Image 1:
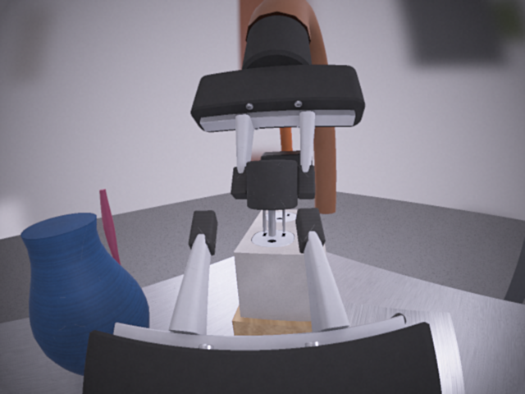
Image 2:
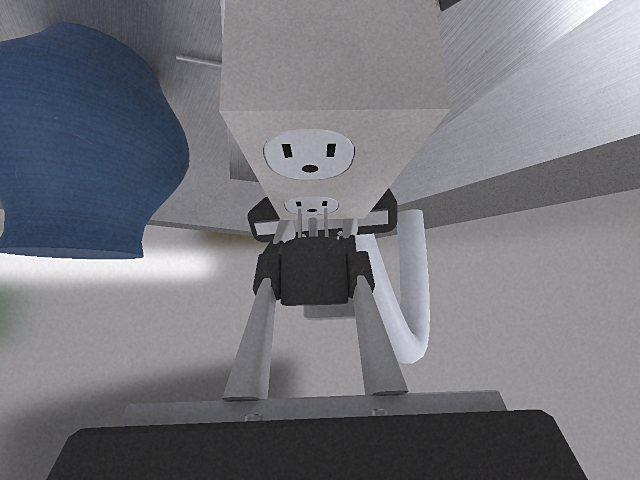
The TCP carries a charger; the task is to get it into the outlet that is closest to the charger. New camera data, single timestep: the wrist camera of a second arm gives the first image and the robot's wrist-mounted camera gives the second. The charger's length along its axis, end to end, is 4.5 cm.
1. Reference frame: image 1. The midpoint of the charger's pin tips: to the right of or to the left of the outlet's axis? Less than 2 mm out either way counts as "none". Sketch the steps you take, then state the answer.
Tip at (273, 233), outlet at (273, 237)
Gap along the axis ≈ 3.4 mm
Pushed straight in, it lands at (273, 238)
Its miss has a component of 0.2 px right
Scale that way ≈ 1.56 px/mm
Offset = 0.2 / 1.56 = 0.1 mm
Final answer: none
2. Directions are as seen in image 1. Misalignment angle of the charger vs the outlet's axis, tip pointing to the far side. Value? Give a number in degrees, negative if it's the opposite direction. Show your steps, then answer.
If it were straight, the charger would be seen about 69° from end-on
It's seen about 76° from end-on
Its rear end leans 76 - 69 = 7° to the far side, so its tip points to the near side
Final answer: -7
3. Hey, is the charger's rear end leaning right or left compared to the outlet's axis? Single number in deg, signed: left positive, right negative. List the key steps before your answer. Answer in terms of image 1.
Tip at (273, 233)
30 mm back along its center line: (272, 186)
If it were straight, that would be at (271, 186)
The difference has a component of 0.8 px right
At about 1.64 px/mm, that's 0.8 / 1.64 = 0.5 mm
Its rear end leans asin(0.5 / 30) = 1° that way, so its tip points left
Final answer: -1
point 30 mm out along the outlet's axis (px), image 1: (271, 191)
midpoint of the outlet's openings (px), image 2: (311, 207)
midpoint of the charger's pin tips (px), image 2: (312, 214)
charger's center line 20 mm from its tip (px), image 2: (313, 252)
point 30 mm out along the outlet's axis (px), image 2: (313, 265)
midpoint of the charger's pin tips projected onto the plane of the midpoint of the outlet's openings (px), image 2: (312, 208)
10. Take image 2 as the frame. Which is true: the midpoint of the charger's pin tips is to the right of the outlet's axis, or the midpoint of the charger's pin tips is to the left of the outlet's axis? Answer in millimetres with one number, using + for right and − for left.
0.4
